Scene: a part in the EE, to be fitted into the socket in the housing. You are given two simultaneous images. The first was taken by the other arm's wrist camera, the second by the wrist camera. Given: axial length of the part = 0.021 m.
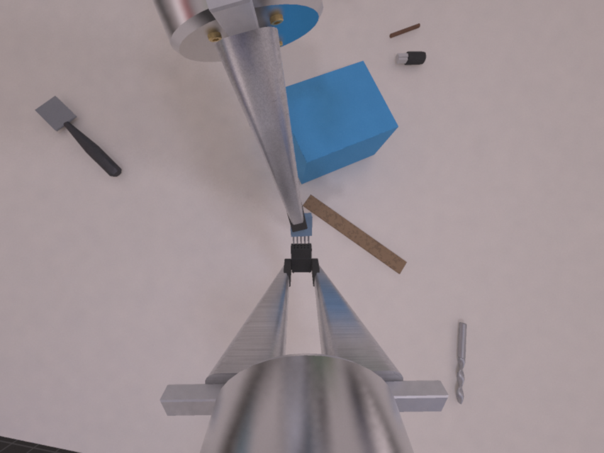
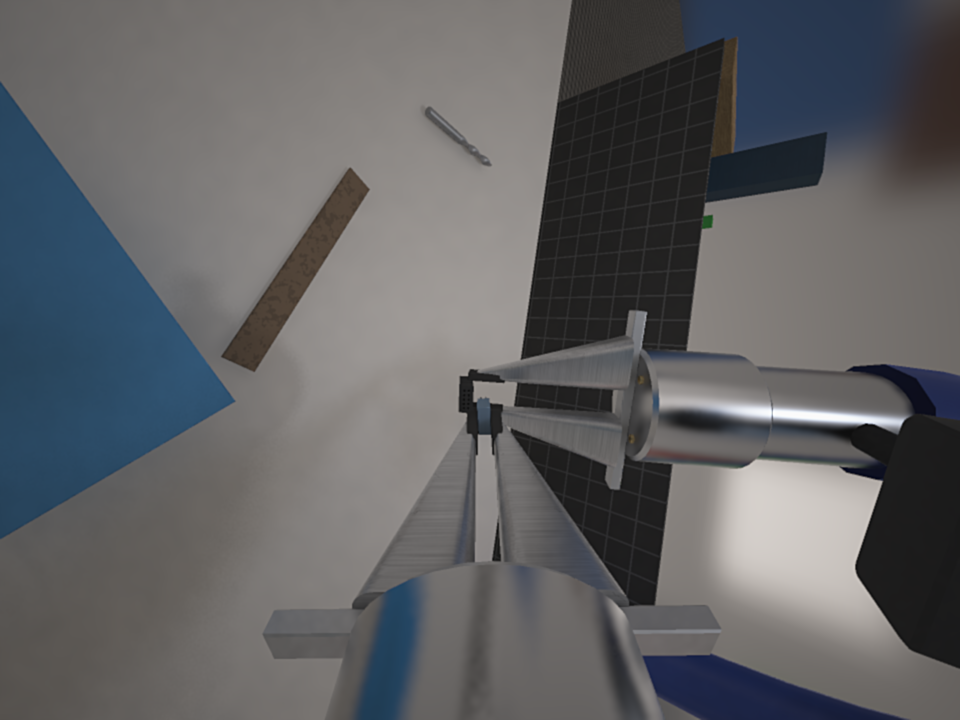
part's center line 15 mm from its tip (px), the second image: [484, 417]
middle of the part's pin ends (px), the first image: [301, 242]

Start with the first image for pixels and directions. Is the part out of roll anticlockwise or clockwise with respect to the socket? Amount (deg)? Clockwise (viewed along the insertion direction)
anticlockwise, 5.1°

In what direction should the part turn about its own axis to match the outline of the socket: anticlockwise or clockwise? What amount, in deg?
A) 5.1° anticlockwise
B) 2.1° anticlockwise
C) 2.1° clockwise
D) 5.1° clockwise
D
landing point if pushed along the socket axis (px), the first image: [301, 254]

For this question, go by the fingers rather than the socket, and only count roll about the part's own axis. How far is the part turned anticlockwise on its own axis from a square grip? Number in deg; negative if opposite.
1.3
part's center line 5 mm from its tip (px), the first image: [301, 235]
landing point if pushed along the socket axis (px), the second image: [482, 400]

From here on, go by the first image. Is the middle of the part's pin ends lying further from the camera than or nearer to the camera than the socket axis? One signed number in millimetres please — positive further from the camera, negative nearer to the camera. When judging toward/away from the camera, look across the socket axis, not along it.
-9.0

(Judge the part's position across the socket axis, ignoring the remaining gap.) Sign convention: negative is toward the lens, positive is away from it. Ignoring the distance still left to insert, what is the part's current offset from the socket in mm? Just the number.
-9.0
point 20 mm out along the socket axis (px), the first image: [301, 223]
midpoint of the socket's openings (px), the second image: [466, 399]
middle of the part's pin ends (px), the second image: [483, 406]
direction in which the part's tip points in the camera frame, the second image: [0.00, -0.20, 0.98]

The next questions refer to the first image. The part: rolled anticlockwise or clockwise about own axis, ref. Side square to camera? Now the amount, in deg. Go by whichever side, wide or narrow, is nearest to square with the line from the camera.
anticlockwise, 6.0°
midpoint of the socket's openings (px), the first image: [301, 246]
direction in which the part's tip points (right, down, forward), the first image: [0.00, 0.88, 0.48]

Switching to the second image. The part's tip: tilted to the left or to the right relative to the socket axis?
right

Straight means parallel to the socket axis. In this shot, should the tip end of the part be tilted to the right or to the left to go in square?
It should be tilted to the left.
